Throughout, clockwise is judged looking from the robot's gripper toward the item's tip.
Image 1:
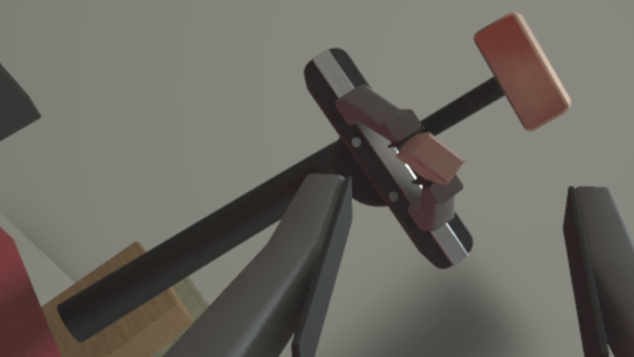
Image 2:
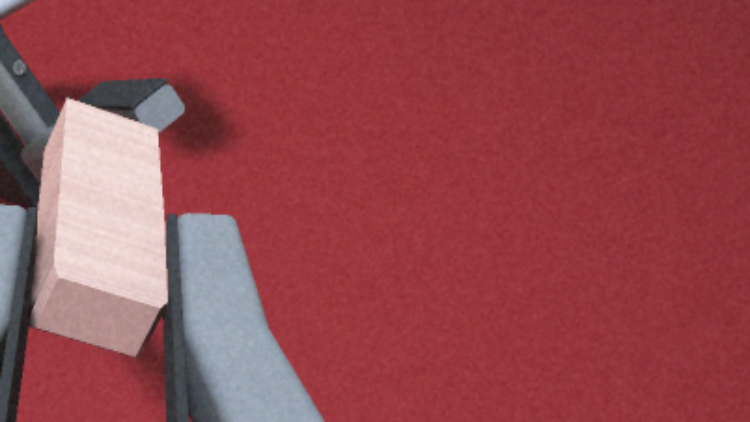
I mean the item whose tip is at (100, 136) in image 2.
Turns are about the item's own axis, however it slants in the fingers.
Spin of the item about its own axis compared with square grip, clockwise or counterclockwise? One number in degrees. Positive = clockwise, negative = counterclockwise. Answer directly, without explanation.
+19
